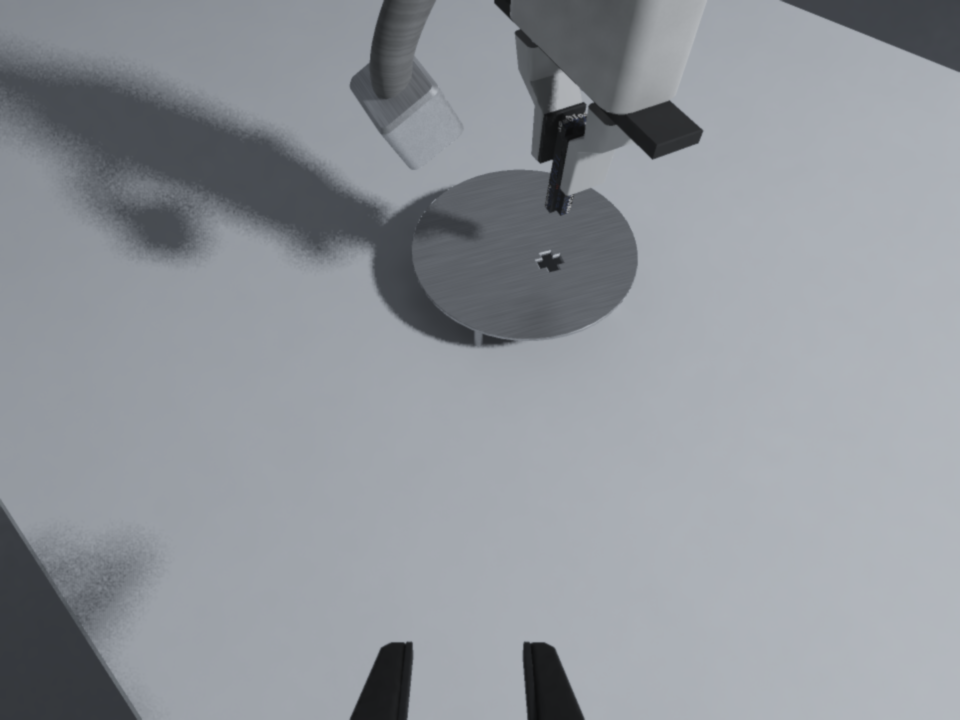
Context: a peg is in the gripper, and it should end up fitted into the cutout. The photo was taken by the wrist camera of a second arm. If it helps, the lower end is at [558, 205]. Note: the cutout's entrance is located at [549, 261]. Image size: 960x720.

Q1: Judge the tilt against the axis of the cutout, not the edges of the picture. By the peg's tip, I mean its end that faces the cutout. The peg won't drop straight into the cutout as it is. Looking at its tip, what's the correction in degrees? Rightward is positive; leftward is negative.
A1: +2°

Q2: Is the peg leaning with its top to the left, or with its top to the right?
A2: Top to the right

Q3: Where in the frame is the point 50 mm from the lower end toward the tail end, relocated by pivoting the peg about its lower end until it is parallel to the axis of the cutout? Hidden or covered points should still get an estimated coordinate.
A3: [571, 114]

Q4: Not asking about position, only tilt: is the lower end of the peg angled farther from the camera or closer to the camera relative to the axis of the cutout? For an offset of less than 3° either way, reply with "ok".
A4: farther

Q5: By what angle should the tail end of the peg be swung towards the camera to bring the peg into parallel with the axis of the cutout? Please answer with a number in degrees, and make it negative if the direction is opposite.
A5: -5

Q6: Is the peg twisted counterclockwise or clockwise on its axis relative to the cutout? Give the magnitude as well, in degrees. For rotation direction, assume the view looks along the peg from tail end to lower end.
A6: counterclockwise, 10°

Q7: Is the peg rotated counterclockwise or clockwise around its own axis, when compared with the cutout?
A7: counterclockwise

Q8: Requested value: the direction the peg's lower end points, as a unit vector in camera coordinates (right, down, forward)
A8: [-0.03, 0.46, 0.89]

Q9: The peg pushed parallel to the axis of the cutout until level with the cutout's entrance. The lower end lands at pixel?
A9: [549, 261]

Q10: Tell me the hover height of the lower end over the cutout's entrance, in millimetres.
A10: 40.2 mm
